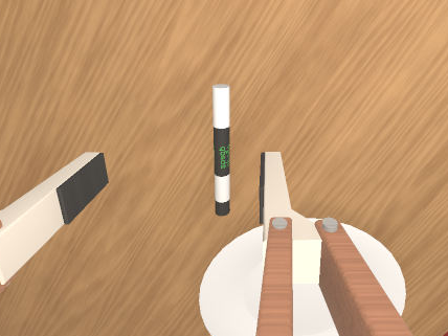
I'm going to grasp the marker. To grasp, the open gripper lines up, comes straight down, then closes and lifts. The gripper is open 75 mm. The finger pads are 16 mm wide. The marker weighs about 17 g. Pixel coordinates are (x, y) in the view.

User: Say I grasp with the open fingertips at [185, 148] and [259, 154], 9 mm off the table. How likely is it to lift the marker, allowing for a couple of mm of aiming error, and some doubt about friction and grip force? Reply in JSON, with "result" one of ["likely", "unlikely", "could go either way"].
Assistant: {"result": "could go either way"}
